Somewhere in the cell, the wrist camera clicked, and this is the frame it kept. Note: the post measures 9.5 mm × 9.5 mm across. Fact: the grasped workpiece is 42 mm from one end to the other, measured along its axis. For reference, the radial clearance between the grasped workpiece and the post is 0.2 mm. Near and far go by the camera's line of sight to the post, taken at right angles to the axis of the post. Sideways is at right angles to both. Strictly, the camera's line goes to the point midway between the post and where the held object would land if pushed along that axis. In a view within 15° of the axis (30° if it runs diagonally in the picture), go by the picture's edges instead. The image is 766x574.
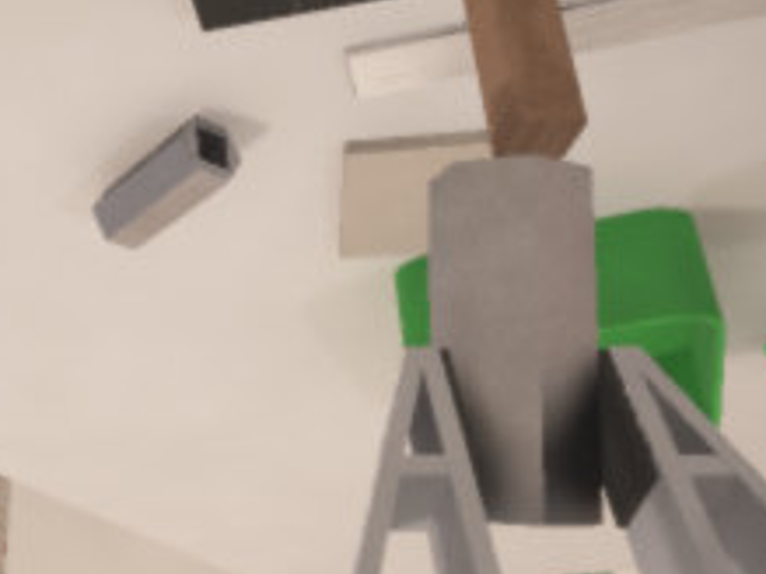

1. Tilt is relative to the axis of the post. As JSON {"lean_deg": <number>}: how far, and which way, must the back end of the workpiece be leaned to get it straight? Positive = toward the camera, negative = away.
{"lean_deg": 17}

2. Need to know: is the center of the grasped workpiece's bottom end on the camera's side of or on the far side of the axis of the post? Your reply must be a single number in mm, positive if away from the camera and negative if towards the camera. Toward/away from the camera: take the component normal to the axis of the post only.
-5

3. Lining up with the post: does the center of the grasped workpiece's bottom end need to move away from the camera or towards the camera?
Away

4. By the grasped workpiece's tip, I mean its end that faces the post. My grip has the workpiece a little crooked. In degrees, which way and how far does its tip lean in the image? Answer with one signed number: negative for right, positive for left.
-10°

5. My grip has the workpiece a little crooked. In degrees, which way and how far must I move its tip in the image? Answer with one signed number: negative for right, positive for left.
10°

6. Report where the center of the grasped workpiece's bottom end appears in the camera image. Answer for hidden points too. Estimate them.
[507, 173]

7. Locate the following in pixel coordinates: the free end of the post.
[539, 140]

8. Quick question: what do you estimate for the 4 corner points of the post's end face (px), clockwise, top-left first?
[516, 117], [590, 119], [561, 162], [491, 160]

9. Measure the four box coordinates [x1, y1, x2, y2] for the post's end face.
[491, 117, 590, 162]

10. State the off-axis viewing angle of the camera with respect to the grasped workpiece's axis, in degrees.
76°

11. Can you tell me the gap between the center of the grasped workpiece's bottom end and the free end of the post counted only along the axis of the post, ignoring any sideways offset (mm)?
7 mm

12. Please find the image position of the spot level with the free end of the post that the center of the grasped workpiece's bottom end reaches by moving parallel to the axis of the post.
[497, 126]

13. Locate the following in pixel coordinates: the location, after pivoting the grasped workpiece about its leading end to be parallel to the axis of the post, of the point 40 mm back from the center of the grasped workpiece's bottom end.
[568, 487]
